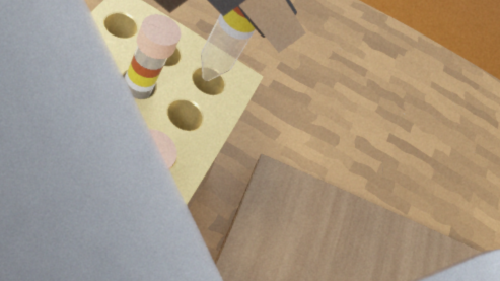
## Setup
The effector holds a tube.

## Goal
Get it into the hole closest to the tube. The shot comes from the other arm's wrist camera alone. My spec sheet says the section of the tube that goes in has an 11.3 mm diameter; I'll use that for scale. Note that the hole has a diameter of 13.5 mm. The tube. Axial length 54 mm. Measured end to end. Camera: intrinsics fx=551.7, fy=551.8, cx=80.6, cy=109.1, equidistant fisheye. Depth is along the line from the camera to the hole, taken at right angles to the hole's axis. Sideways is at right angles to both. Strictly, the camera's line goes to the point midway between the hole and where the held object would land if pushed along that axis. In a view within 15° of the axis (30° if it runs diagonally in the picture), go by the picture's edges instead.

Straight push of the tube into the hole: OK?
Yes. It's lined up and straight, so push it straight in.

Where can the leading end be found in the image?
[206, 77]

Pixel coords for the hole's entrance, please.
[185, 114]

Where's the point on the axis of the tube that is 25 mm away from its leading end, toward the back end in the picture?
[234, 28]

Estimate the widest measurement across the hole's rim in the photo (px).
37 px

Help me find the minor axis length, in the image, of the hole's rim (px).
28 px

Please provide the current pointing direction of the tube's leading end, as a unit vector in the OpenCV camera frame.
[-0.17, 0.55, 0.82]

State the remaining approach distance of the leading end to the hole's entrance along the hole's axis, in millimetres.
22.6 mm

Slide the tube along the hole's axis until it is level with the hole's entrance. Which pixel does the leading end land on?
[185, 114]

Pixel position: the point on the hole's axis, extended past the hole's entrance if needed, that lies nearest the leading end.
[206, 77]

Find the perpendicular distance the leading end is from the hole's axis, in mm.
0.2 mm
